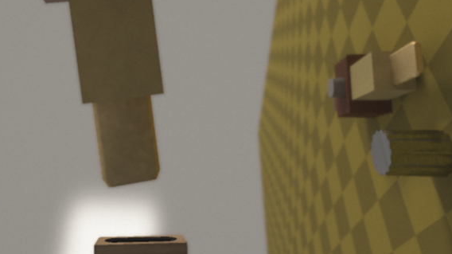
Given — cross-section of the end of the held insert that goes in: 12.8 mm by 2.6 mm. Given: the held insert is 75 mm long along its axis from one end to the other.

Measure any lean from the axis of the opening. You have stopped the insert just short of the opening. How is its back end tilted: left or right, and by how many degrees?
Left, 8°
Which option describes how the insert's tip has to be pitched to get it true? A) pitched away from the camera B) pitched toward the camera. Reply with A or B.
B
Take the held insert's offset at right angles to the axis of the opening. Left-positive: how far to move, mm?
-1.9 mm
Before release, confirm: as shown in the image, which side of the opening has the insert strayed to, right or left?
Left
